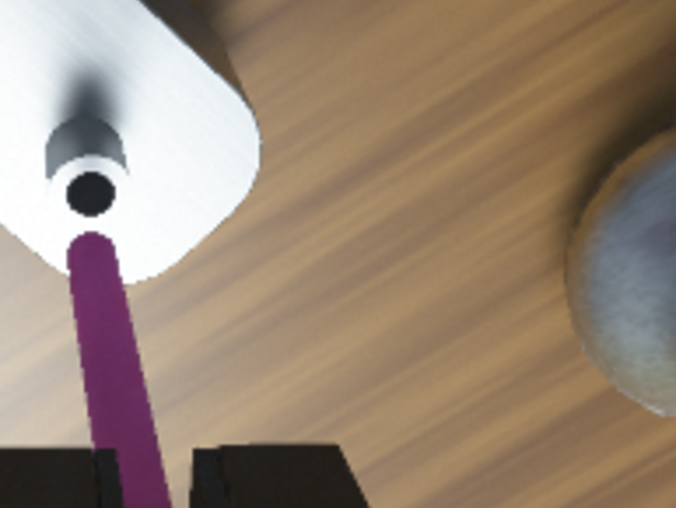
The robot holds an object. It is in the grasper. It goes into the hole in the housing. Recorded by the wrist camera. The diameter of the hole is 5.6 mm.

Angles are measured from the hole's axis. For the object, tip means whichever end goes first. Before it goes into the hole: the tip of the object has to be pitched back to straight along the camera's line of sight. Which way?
Toward the lens

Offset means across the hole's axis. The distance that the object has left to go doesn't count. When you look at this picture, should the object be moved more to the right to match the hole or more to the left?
right

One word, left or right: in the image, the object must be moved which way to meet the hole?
right

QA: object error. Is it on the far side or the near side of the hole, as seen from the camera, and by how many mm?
Far side, 2.3 mm

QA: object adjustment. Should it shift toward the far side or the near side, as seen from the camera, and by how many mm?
Near side, 2.3 mm
